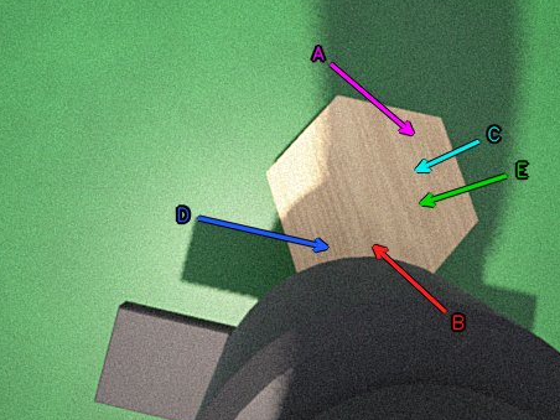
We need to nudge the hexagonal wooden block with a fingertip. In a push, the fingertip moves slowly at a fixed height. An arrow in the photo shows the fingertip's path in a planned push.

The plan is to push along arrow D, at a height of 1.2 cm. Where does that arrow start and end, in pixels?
From [199, 218] to [325, 247]

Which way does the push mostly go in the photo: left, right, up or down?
right

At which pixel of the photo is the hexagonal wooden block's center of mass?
[365, 195]

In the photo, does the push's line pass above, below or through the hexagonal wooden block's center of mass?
Below it

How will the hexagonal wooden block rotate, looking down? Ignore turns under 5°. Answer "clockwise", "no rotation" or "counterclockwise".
counterclockwise
